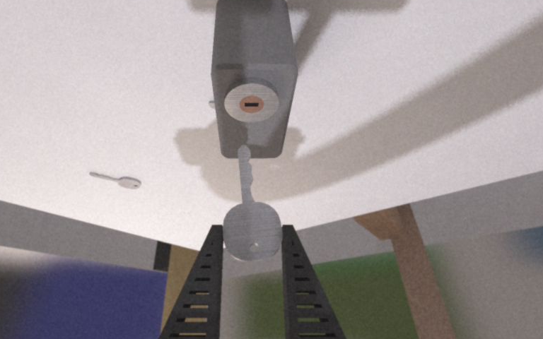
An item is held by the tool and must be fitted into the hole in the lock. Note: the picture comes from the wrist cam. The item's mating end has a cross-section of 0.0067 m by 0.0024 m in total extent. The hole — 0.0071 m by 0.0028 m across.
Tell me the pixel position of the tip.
(243, 146)

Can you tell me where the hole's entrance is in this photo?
(251, 104)

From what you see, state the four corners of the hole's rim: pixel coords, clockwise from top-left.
(244, 102), (258, 102), (258, 106), (244, 106)

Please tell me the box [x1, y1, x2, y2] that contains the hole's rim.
[244, 102, 258, 106]

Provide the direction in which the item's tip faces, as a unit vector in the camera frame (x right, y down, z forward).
[-0.10, -0.87, 0.48]

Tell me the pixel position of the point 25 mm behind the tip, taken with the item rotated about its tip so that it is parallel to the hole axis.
(244, 189)

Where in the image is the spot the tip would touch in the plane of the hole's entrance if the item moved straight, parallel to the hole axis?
(243, 120)

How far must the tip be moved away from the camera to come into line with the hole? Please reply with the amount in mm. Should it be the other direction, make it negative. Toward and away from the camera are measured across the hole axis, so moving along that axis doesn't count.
-12.0

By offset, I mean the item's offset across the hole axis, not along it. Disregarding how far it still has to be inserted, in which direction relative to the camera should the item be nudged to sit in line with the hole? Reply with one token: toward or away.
toward

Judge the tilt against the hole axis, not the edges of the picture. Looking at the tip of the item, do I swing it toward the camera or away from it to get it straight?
Away

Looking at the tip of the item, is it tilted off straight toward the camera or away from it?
Toward

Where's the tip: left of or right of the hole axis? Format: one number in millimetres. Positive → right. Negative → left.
-4.5
